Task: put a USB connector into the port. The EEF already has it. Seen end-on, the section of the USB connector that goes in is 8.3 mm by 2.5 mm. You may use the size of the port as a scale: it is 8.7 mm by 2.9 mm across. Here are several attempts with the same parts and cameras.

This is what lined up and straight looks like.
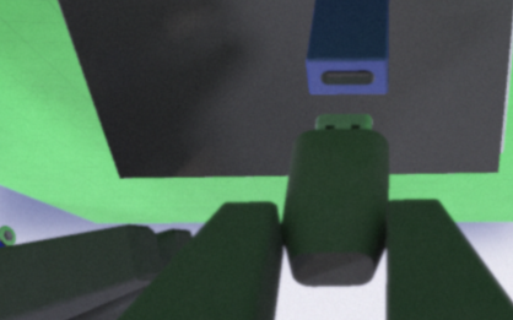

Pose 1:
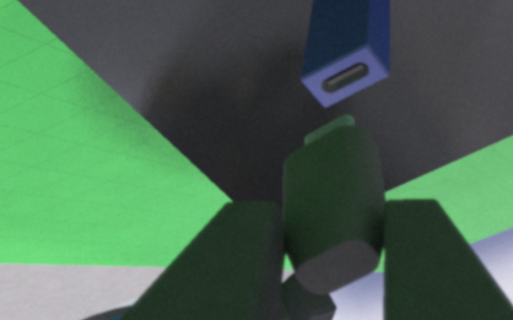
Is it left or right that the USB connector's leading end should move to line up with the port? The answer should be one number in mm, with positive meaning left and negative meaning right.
-1.6
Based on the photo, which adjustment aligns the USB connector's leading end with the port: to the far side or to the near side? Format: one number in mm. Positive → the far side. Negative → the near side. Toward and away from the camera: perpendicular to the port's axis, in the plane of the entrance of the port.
-2.4
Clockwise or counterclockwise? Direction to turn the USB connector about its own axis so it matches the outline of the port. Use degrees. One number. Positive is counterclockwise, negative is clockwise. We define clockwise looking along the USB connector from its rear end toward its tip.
1.4
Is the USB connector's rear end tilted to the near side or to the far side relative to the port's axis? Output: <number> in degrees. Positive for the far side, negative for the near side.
-5.0
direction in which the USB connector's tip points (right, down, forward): [-0.13, -0.60, 0.79]

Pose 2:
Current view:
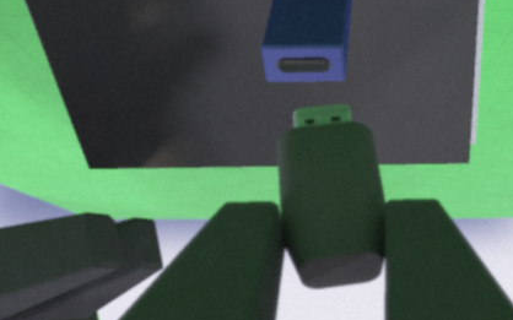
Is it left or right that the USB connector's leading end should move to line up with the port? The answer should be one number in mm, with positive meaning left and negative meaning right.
3.6
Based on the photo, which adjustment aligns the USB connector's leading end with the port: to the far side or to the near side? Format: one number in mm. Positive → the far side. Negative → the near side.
0.7
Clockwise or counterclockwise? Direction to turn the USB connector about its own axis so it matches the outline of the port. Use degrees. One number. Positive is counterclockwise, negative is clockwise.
0.0
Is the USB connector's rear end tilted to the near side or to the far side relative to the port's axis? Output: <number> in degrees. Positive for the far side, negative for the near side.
2.5
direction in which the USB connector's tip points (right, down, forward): [-0.17, -0.71, 0.69]

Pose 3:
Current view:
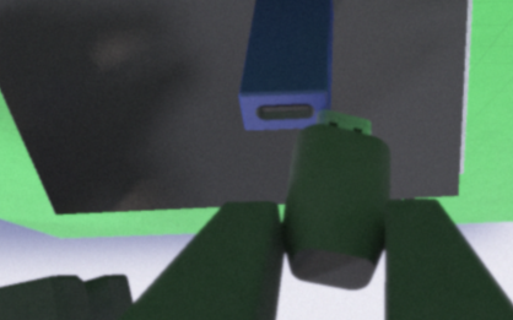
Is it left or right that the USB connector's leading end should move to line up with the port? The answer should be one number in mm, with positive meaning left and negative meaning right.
8.7
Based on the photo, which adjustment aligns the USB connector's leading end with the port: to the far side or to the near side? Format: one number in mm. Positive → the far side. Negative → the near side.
-0.5
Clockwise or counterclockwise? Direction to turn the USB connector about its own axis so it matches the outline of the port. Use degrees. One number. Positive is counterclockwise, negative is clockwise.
18.7
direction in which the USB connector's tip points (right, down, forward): [-0.03, -0.66, 0.75]
